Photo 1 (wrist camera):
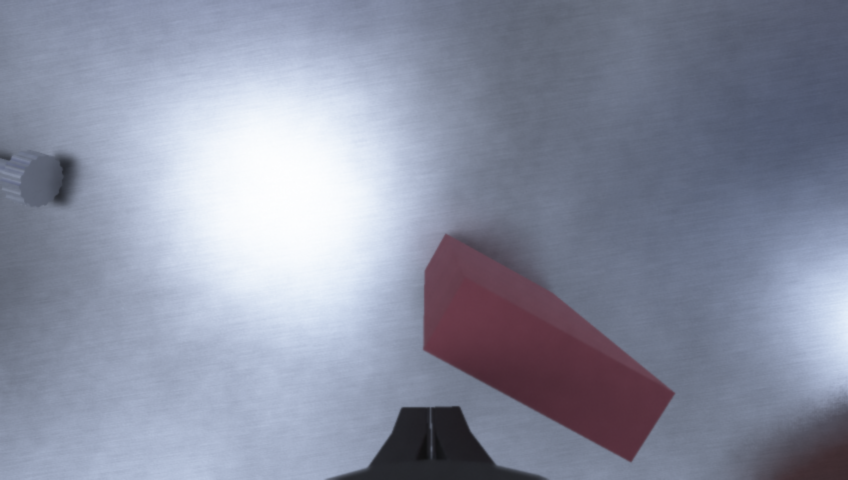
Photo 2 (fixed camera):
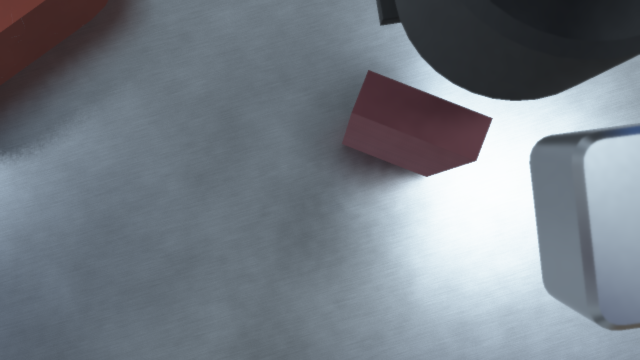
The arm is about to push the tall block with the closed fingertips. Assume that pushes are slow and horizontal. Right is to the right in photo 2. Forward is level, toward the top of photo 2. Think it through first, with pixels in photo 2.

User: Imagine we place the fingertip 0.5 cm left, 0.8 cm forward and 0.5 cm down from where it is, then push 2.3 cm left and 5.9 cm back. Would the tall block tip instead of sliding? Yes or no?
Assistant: Center of mass: (402, 133)
Path: (440, 41) to (397, 153)
The push is 6.9 cm up, and the edge of the base is 1.0 cm past the center of mass.
Tipping takes table friction over about 0.1, and most tables have more.
Answer: Yes
